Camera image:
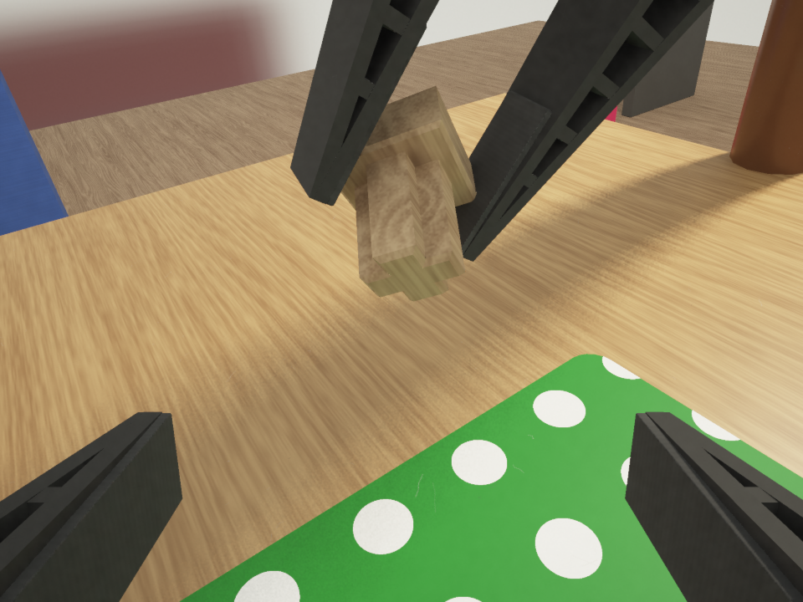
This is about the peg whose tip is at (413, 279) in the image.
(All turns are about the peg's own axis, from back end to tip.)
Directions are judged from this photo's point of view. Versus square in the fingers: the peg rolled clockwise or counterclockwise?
Clockwise
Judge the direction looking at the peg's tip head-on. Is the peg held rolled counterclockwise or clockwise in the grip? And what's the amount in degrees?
29° clockwise
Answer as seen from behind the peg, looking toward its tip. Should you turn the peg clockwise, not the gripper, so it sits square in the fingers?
Yes
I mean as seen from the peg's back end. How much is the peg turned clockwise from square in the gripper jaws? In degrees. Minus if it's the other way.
-29
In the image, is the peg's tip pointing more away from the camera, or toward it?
Toward
